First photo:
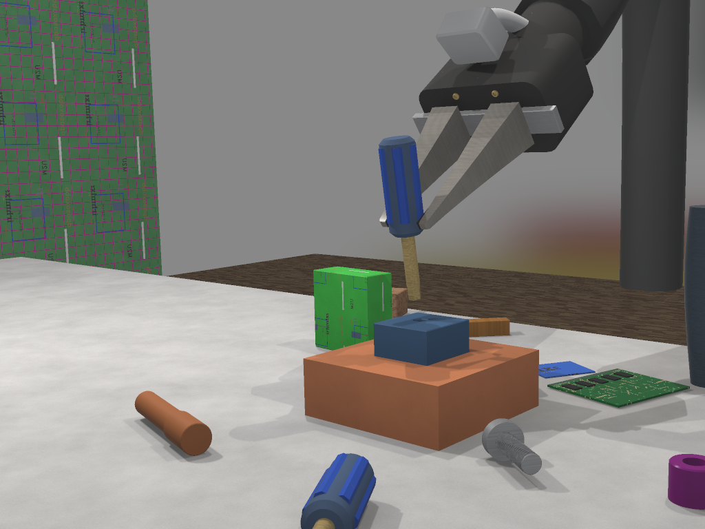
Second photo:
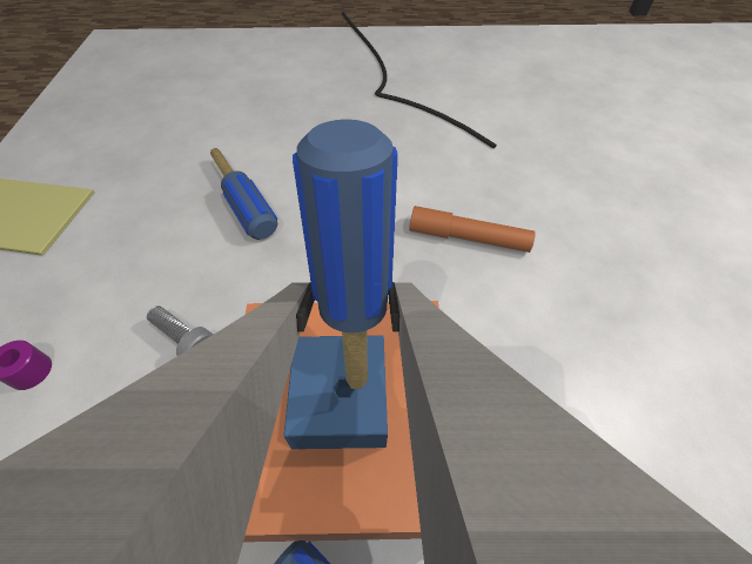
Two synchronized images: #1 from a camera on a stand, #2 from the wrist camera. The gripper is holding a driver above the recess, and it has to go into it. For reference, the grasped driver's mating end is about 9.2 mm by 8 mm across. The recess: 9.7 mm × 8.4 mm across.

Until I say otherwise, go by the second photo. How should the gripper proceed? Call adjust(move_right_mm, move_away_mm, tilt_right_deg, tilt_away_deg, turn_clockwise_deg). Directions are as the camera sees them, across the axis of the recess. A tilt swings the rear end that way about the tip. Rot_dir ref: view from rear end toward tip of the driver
adjust(-6.1, 3.0, -1, -9, -1)
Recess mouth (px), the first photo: (420, 319)
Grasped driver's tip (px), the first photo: (415, 299)
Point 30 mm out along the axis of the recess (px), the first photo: (420, 276)
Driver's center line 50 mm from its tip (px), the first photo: (406, 228)
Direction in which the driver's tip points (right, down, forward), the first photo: [0.13, 0.96, 0.25]
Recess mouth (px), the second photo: (343, 387)
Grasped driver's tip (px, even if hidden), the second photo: (357, 380)
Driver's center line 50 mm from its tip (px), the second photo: (352, 302)
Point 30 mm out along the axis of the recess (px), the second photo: (339, 359)
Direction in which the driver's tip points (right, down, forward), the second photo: [0.01, 0.72, 0.70]
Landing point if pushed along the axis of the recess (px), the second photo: (357, 392)
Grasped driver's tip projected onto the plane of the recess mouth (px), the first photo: (415, 318)
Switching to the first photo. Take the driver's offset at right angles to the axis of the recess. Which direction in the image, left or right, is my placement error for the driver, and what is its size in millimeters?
Left, 3.6 mm
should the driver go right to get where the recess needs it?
yes
